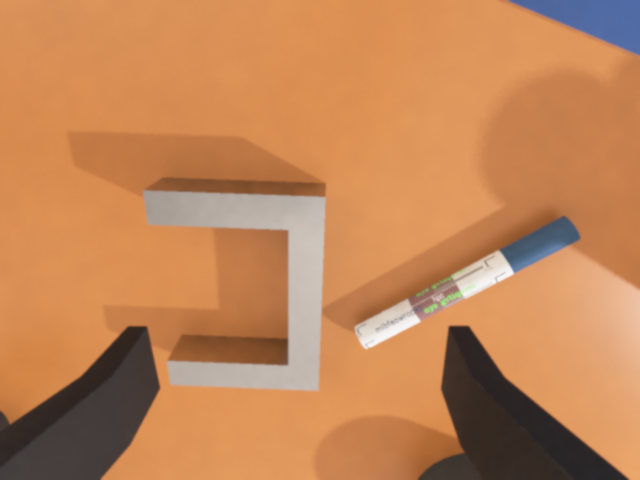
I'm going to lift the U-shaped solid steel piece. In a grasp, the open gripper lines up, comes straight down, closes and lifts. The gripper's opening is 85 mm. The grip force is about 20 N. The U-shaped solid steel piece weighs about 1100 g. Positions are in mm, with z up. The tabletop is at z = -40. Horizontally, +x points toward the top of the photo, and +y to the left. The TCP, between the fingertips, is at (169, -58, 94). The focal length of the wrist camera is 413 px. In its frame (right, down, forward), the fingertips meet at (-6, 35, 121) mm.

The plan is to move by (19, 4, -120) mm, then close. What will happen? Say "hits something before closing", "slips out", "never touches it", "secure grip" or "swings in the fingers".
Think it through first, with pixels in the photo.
Open fingertips: (226, 186) and (383, 185)
Their height above the table: 14 mm
Way in: a finger hits the U-shaped solid steel piece at (223, 214).
Answer: hits something before closing
